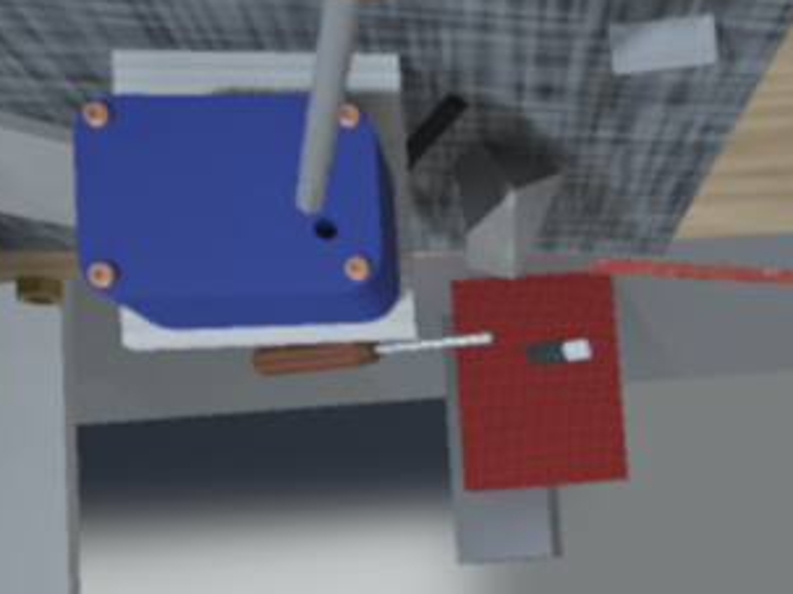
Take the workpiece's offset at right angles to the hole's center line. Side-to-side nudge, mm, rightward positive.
-2.0 mm
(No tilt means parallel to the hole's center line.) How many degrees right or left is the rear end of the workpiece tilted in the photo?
19° right.
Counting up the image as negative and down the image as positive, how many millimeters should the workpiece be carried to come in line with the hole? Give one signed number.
-3.1 mm
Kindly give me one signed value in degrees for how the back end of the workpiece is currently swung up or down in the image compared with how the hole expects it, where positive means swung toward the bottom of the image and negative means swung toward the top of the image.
-8°
